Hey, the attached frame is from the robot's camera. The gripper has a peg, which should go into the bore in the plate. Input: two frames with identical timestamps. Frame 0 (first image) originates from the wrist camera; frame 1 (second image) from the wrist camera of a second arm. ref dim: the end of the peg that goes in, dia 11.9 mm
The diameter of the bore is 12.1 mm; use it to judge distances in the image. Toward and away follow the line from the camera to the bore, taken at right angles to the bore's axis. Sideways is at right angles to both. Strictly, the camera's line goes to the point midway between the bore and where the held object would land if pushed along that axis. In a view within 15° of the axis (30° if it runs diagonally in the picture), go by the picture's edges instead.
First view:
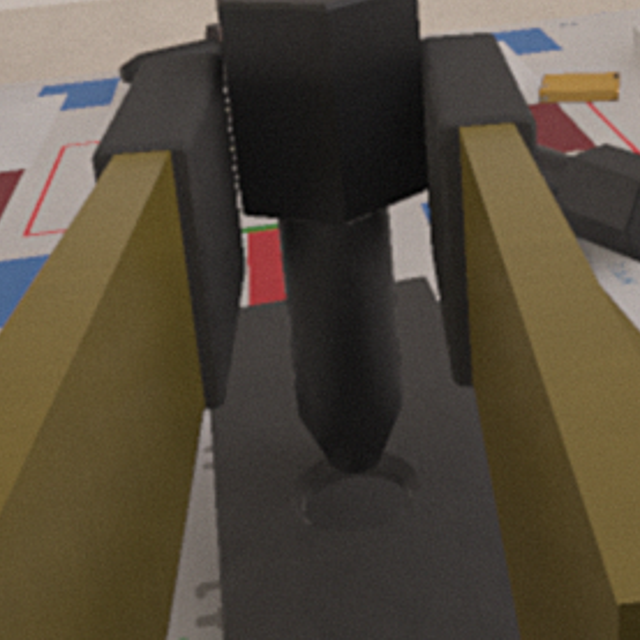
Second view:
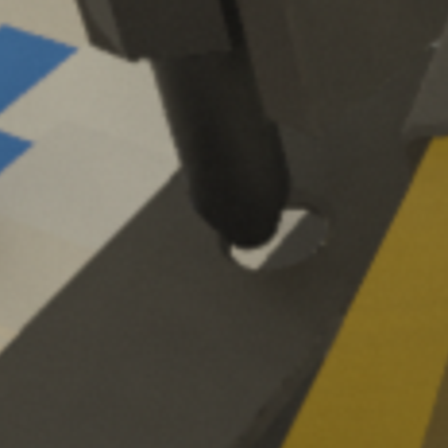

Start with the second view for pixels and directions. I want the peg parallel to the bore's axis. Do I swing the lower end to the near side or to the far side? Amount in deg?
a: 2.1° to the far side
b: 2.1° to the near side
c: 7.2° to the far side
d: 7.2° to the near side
a

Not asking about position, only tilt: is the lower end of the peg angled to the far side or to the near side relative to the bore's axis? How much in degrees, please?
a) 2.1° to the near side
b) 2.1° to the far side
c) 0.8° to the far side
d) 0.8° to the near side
a

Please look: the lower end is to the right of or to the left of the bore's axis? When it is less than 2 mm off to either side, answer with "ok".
left

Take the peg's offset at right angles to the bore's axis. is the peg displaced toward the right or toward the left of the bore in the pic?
toward the left

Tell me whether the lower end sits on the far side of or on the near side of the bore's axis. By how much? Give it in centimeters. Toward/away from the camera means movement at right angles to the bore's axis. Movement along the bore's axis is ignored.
near side, 0.18 cm
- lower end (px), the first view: (355, 457)
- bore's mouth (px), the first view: (354, 488)
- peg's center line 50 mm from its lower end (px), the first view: (316, 33)
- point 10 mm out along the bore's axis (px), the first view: (345, 410)
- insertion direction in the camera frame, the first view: [0.08, 0.95, 0.29]
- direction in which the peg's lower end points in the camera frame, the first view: [0.06, 0.95, 0.32]
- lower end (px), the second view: (253, 234)
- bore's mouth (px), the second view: (277, 227)
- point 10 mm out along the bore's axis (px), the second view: (260, 168)
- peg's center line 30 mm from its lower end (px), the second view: (199, 35)
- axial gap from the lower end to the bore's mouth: 0.17 cm
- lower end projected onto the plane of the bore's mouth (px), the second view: (256, 244)
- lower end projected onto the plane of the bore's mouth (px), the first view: (356, 470)

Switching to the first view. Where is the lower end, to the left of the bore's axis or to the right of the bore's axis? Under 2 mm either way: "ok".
ok
